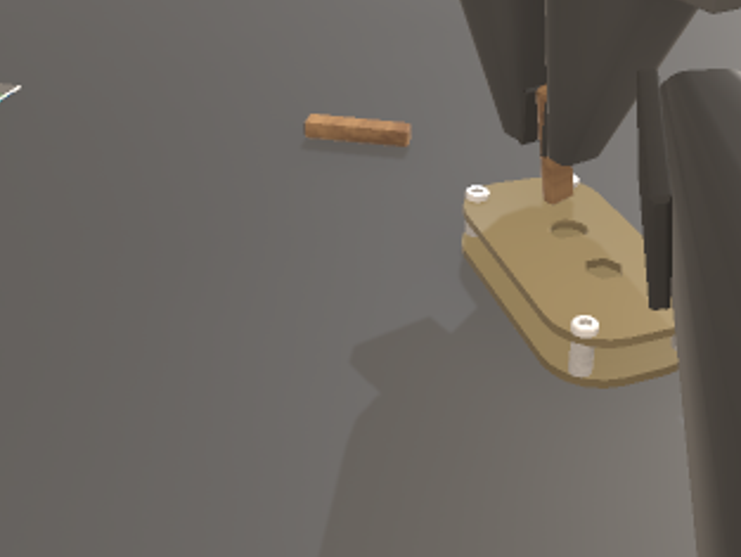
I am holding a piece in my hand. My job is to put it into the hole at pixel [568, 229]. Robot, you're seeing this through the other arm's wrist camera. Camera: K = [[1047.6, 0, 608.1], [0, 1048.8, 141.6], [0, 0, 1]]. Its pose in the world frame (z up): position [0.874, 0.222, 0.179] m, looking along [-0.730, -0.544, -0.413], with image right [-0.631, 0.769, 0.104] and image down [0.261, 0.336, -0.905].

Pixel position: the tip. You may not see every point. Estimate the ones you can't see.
(558,198)

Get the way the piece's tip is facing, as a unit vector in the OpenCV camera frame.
[0.03, 0.89, 0.46]

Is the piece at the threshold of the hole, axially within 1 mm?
yes

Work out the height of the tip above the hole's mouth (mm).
0.6

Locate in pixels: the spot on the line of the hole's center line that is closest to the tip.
(568,227)

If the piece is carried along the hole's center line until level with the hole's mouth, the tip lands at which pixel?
(558,200)

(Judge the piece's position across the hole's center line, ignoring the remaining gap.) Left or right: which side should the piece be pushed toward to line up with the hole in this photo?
right

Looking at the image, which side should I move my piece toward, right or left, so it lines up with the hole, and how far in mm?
Right, 3.2 mm

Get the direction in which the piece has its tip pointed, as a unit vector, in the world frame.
[-0.13, 0.06, -0.99]

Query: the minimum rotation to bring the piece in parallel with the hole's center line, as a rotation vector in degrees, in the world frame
[-4, -7, 0]

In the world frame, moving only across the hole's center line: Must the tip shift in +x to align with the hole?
yes

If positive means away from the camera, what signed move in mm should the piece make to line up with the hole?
-14.2 mm

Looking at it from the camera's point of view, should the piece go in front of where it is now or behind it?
front

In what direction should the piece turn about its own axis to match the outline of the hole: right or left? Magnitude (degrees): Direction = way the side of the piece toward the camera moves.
Hard to tell from this view: probably between 35° left and 0°. A closer look or another angle would help.

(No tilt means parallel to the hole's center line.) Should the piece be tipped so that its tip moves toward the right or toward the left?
Its tip should move toward the left.

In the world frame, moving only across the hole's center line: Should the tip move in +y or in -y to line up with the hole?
+y

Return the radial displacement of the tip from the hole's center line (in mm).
14.6
